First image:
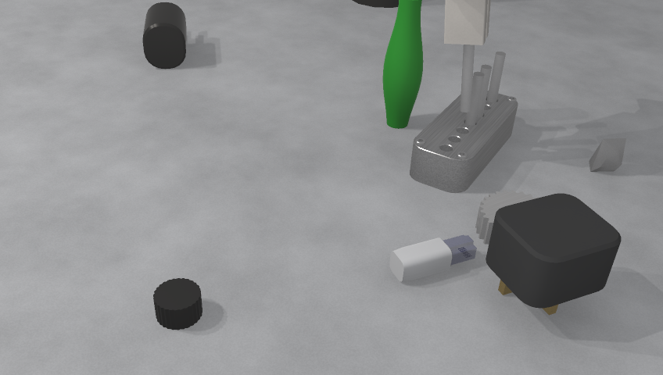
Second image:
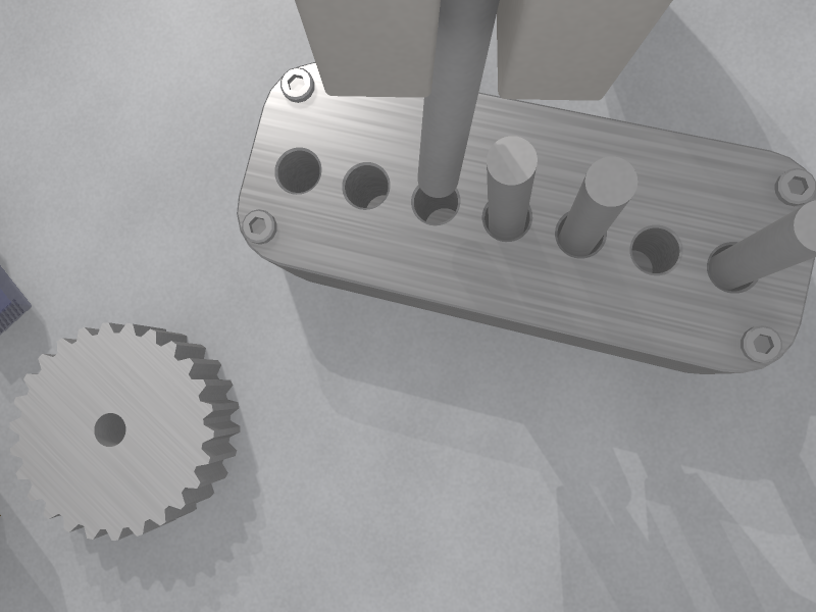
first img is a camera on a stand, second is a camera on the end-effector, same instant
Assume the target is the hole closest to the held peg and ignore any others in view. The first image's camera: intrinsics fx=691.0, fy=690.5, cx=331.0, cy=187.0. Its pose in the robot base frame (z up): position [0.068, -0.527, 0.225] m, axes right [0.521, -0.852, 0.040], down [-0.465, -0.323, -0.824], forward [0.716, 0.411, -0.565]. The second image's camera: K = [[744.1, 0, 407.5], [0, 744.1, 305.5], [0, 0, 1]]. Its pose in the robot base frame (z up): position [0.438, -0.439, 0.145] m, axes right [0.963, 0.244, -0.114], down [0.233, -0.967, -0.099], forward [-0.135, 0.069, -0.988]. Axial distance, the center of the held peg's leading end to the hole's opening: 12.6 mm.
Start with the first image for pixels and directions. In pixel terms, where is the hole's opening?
(462, 130)

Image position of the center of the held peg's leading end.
(465, 110)

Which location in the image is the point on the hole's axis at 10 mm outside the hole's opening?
(465, 115)

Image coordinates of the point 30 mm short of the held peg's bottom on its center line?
(468, 60)

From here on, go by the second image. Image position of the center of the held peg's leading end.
(438, 178)

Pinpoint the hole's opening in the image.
(435, 201)

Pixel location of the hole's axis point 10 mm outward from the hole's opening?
(430, 186)

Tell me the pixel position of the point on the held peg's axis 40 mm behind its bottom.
(461, 24)

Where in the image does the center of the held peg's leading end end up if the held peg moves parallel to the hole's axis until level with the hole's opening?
(443, 198)

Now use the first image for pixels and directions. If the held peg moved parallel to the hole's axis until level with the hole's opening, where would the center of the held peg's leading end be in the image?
(462, 129)

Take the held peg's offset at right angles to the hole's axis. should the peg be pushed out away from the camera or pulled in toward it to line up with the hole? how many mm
pulled in toward the camera, 1.4 mm

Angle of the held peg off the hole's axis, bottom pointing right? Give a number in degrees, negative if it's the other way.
6

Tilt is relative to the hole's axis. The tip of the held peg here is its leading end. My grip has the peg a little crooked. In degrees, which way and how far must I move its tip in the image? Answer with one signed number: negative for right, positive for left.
6°

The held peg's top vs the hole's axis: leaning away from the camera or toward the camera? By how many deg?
away, 8°

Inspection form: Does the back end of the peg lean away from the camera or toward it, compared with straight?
The back end leans 8° away from the camera.

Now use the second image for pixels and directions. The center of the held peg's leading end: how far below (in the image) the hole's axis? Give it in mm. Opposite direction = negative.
-0.4

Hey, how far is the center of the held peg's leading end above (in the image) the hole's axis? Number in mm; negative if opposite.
0.4
